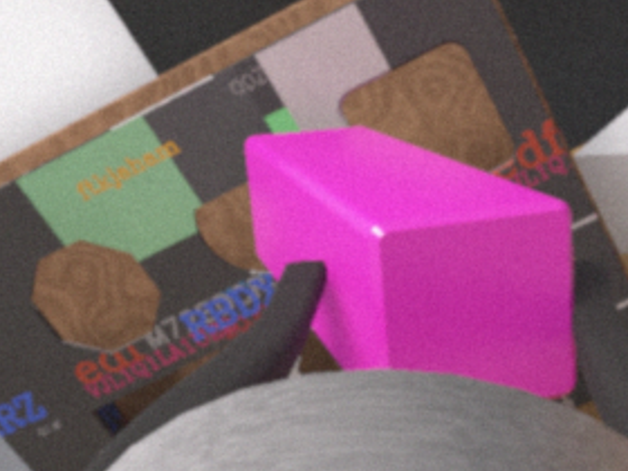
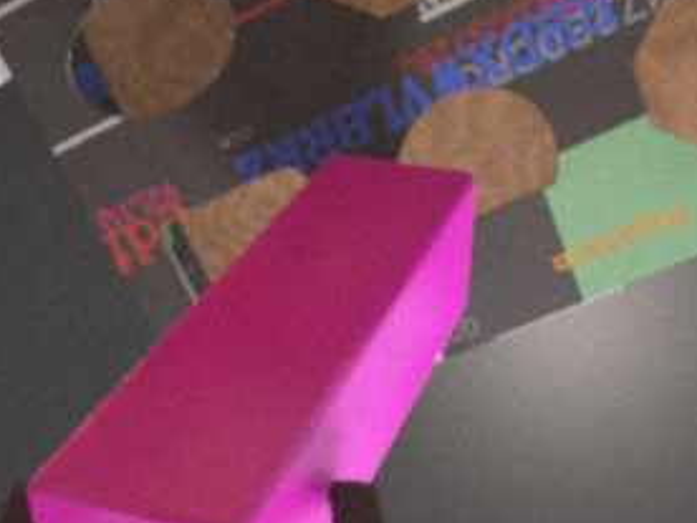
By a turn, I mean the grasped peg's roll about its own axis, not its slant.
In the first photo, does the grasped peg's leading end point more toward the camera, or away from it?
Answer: away
